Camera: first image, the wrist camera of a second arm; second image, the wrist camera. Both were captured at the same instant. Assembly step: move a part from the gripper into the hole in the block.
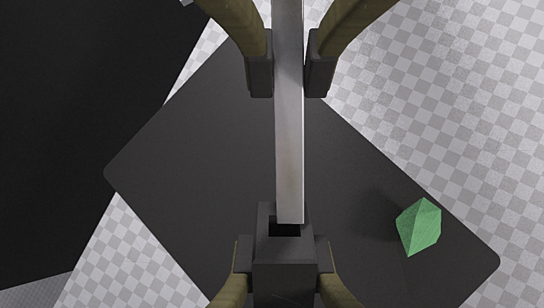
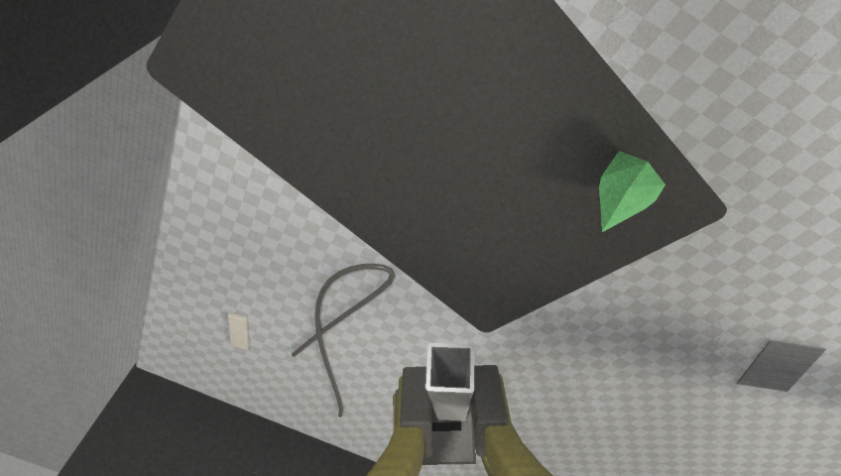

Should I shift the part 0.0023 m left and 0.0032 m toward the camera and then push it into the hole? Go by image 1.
No. Swing the part's back end 2 deg right and 12 deg toward the camera, pivoting on its tip. Roll it 4 deg counterclockwise, as seen from its back end. Then make that move, and guide it straight in.
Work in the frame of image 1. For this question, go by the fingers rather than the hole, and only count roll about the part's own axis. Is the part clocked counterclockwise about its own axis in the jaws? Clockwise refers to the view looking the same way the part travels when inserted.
no
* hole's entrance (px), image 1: x=284, y=225
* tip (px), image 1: x=290, y=217
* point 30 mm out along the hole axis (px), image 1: x=285, y=156
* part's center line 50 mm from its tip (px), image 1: x=288, y=83
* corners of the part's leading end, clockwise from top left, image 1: x=278, y=210, x=303, y=211, x=304, y=223, x=276, y=223
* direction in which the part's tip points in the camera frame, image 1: [0.03, 0.95, 0.30]
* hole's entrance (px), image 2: x=444, y=414
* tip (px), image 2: x=451, y=405
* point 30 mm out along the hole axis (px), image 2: x=447, y=428
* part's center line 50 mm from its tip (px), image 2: x=451, y=386
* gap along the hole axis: 0.0014 m
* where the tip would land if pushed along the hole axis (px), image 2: x=451, y=404
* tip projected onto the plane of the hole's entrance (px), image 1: x=290, y=219
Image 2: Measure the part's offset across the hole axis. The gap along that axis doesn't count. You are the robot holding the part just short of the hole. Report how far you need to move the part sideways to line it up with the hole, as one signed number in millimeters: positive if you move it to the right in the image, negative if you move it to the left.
-2.4 mm
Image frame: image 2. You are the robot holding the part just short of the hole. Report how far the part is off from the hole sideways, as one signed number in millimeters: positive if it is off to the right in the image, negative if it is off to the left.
+2.4 mm
